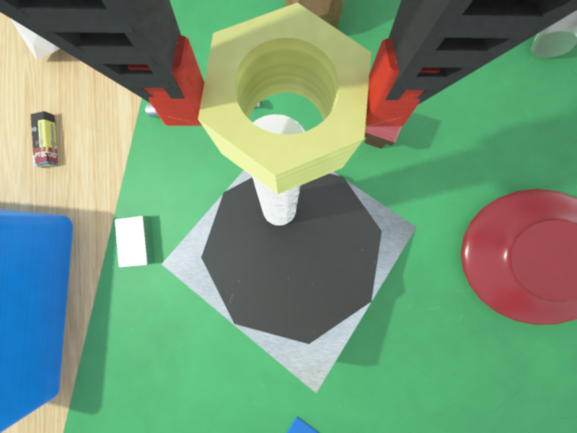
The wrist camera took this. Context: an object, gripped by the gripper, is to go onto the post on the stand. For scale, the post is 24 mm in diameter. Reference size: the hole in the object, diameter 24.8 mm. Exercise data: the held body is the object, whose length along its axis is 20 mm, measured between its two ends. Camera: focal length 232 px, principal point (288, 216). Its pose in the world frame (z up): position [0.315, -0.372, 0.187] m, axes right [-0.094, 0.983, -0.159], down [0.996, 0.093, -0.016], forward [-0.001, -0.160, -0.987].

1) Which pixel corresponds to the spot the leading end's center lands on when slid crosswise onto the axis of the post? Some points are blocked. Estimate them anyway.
(274, 124)

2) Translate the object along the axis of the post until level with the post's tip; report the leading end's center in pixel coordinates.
(285, 143)

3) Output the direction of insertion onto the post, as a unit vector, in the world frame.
[0.26, -0.15, -0.95]

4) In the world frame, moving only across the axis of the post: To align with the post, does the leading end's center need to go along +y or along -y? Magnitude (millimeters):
3.8 mm -y

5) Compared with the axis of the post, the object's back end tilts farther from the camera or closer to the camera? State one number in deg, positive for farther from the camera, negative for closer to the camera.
-8.1

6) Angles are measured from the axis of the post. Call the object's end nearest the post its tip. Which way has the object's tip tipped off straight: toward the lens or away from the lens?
Away from the lens, by 8.1°.

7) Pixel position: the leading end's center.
(286, 127)

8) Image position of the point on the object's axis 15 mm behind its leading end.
(286, 99)

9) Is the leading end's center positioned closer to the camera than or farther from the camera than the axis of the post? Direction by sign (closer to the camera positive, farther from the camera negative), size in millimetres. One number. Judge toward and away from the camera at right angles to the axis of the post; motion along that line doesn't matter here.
1.4

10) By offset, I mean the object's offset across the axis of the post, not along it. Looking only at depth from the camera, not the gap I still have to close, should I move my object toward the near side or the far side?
Toward the far side.

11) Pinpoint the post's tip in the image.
(275, 140)

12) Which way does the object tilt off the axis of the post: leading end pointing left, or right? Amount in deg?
0.4° right

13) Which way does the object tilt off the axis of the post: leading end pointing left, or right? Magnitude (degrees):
0.4° right

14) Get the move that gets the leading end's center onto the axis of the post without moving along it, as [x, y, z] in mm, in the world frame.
[-1.0, -3.8, 0.3]

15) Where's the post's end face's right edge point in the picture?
(305, 140)

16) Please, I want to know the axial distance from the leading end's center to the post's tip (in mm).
9.1
